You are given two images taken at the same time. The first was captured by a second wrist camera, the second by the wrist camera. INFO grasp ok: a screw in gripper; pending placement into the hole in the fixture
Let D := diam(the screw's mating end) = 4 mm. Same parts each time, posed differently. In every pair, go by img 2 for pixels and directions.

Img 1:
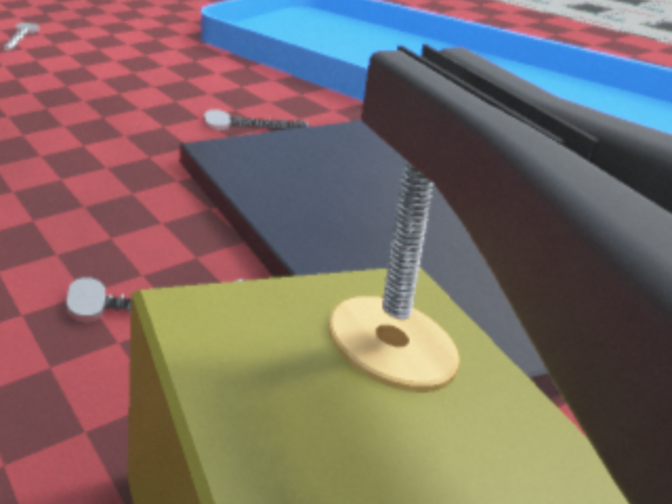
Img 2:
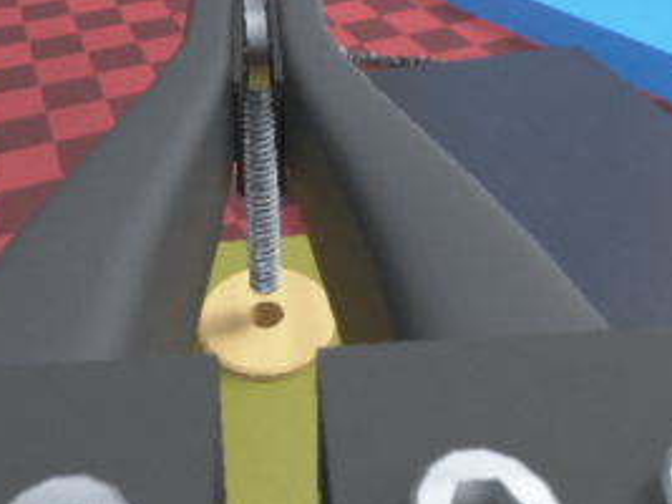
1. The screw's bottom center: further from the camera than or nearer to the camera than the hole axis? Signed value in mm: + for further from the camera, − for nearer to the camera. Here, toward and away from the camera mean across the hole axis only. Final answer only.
0

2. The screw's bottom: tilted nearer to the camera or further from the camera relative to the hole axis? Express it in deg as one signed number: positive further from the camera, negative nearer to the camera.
0
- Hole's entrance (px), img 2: (266, 314)
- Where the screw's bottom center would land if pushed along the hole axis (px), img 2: (266, 314)

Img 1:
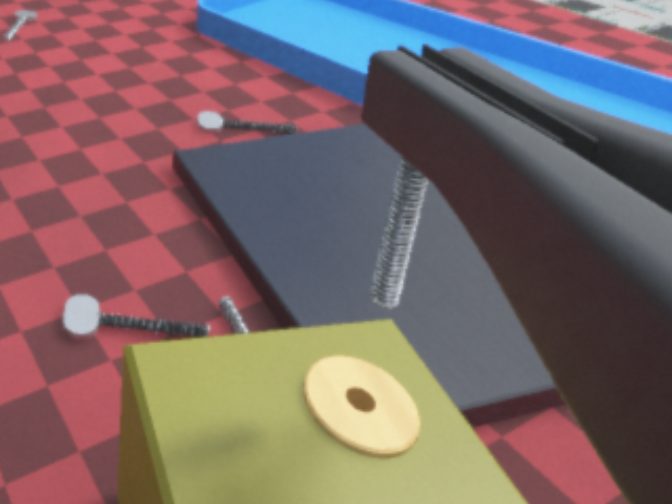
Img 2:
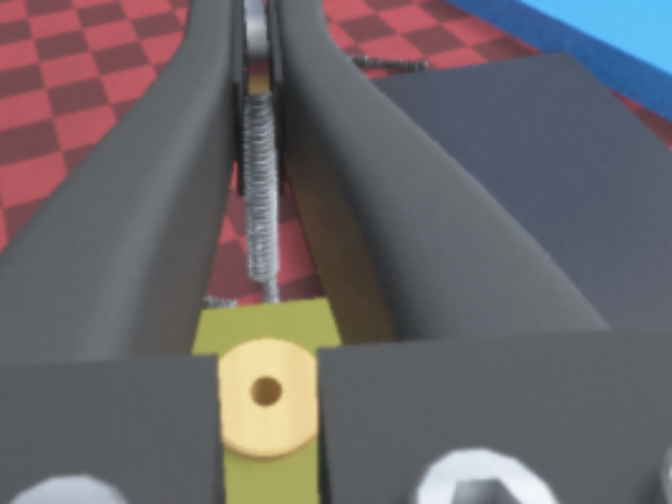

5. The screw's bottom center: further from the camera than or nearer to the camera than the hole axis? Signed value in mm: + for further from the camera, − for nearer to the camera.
0

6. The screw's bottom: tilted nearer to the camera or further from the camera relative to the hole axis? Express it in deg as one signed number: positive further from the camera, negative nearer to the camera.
0
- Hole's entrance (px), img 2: (265, 391)
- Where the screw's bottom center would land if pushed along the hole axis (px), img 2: (267, 390)

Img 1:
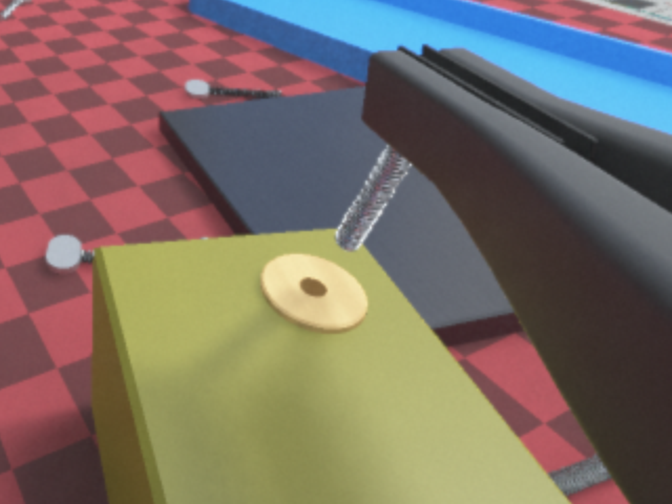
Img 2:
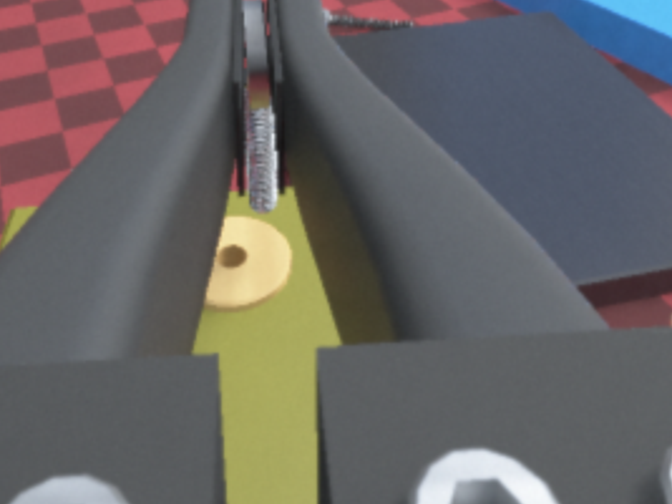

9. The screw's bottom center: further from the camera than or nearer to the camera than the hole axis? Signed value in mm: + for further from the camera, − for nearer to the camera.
0

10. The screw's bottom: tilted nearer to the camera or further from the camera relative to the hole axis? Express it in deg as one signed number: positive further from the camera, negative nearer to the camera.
21
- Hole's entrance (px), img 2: (232, 256)
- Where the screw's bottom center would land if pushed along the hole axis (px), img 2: (264, 253)

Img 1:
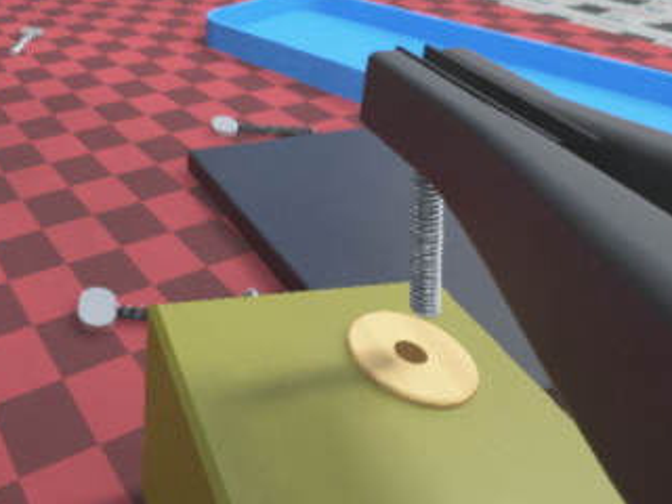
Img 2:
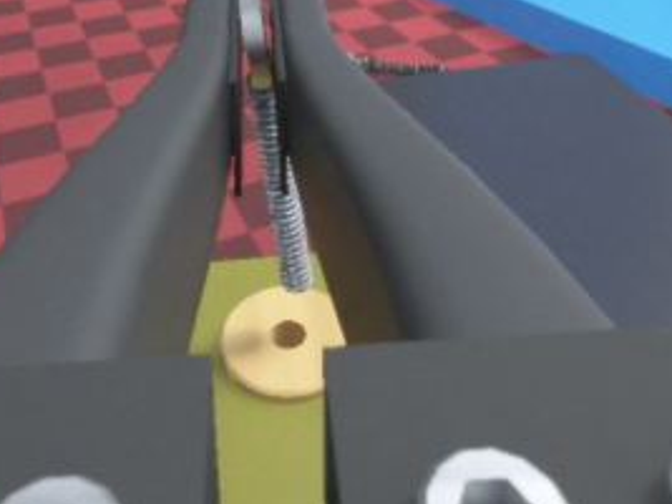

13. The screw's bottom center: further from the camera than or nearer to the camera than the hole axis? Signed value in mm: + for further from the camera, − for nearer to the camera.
1

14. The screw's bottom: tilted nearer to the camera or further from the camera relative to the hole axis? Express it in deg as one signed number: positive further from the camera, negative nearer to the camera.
0
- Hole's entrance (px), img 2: (288, 334)
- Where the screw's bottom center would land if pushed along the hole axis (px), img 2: (299, 330)

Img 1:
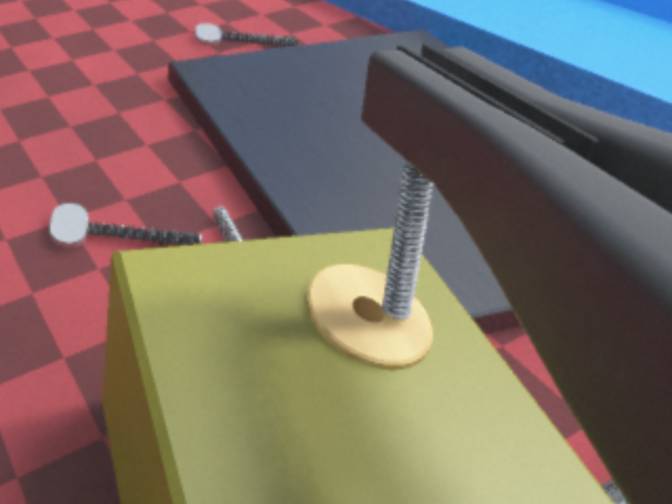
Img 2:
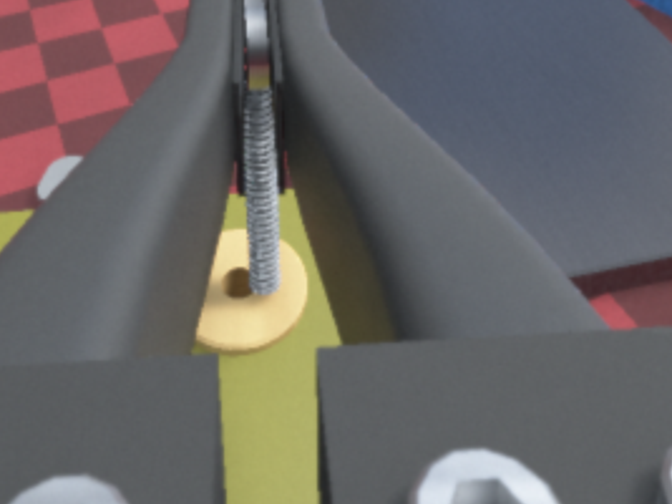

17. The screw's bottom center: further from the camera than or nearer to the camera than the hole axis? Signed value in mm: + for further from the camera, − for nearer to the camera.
-1

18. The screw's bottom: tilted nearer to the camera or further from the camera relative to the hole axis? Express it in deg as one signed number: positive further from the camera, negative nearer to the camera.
-11
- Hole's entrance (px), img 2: (239, 282)
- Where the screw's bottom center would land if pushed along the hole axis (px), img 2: (265, 290)
